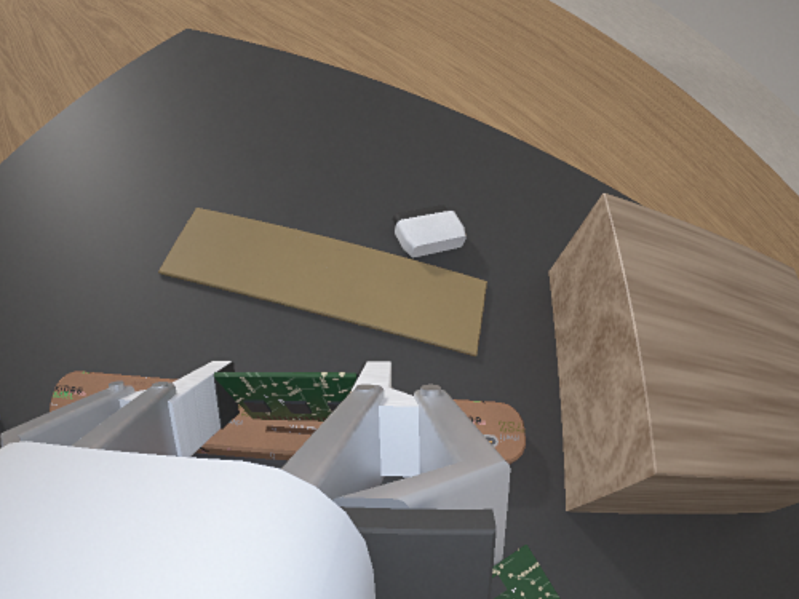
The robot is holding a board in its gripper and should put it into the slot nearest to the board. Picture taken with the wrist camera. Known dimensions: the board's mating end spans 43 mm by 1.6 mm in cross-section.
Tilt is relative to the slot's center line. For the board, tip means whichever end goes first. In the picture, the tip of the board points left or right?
right

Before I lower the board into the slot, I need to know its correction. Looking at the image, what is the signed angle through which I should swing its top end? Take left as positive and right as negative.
-14°

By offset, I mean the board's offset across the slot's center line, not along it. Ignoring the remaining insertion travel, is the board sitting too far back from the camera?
Yes.

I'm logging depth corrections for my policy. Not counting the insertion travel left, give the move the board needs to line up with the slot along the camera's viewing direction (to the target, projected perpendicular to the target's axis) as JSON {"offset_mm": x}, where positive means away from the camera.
{"offset_mm": -1.0}

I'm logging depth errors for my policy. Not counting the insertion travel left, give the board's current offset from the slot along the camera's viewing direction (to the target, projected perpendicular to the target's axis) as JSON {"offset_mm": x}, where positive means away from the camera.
{"offset_mm": 1.0}

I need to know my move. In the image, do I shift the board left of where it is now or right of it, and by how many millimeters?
Right of it, 5.1 mm

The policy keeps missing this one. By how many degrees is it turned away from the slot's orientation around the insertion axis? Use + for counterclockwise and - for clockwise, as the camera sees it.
-2°

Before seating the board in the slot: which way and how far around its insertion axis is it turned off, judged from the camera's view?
clockwise 2°

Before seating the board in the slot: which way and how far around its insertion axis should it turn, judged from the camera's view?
counterclockwise 2°
